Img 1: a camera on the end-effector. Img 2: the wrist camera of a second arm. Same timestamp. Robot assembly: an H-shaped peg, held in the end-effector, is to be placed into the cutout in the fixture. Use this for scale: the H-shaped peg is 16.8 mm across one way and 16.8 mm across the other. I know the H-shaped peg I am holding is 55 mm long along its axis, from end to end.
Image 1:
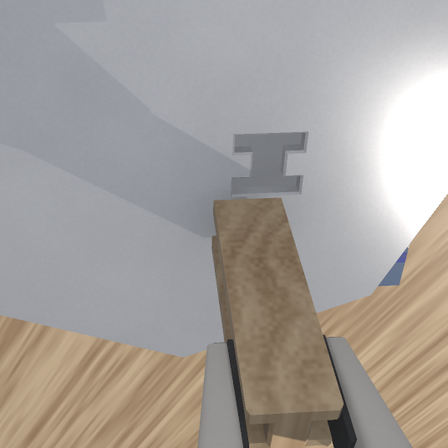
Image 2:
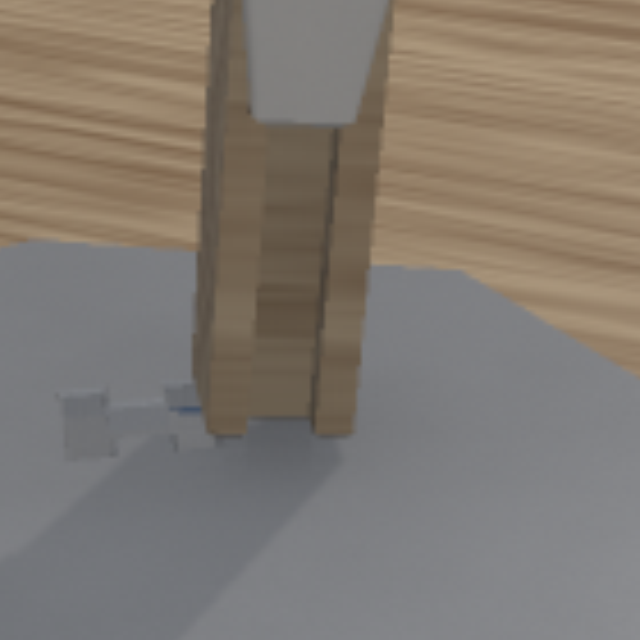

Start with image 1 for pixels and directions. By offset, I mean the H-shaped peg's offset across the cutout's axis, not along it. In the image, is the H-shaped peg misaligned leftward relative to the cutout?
Yes
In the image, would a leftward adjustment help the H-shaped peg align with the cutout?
No
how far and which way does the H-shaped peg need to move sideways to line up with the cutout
9.8 mm right
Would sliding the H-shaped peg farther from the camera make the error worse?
Yes
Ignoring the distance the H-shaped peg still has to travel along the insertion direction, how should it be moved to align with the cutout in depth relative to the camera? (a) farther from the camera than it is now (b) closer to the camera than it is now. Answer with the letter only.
b
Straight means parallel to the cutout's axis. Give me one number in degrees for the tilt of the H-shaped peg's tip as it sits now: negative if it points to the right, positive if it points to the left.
-2°
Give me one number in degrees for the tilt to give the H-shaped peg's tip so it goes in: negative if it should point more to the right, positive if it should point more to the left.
+2°
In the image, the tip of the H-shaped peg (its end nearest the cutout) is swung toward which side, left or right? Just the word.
right
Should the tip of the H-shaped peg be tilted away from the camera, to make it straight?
Yes
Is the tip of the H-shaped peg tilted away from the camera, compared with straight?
No
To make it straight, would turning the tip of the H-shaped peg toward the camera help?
No
